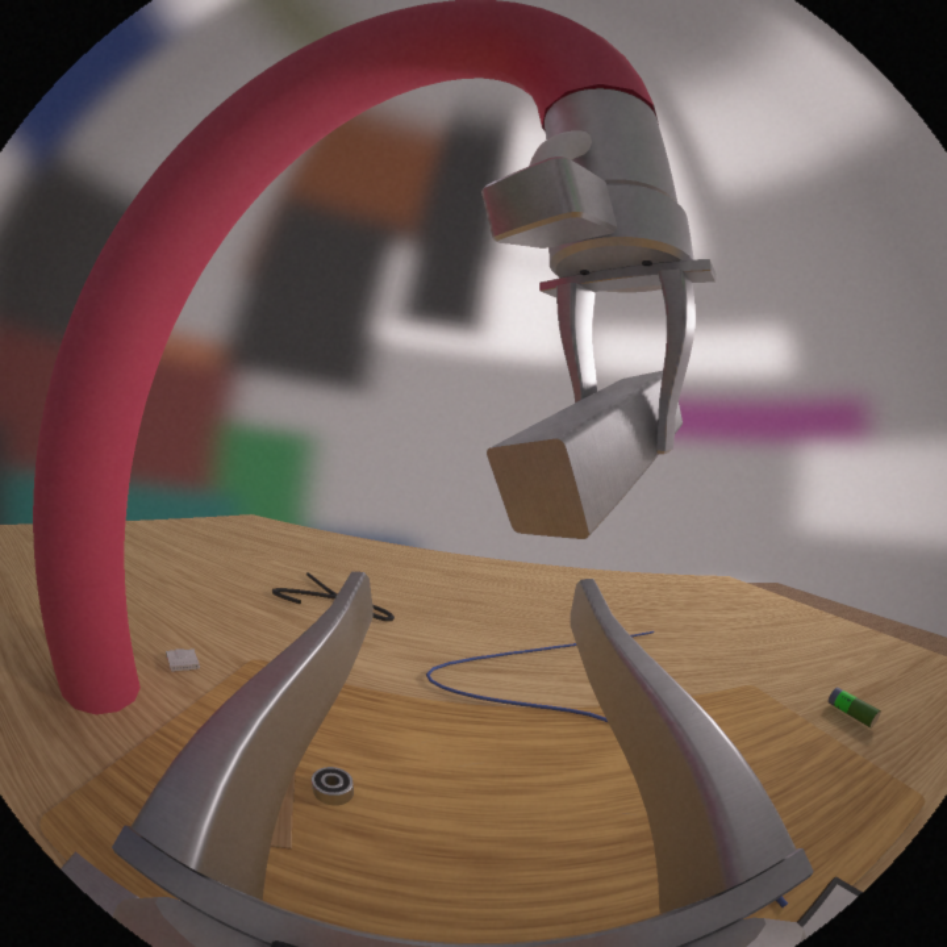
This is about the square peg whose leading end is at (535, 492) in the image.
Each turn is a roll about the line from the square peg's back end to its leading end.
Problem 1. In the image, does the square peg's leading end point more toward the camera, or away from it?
Toward
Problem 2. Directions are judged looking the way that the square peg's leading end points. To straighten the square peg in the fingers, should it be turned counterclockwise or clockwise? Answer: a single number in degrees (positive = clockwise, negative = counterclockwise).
-12
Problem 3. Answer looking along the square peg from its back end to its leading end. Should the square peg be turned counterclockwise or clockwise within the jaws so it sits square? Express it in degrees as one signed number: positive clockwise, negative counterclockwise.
-12
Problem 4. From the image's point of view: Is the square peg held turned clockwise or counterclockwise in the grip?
Counterclockwise
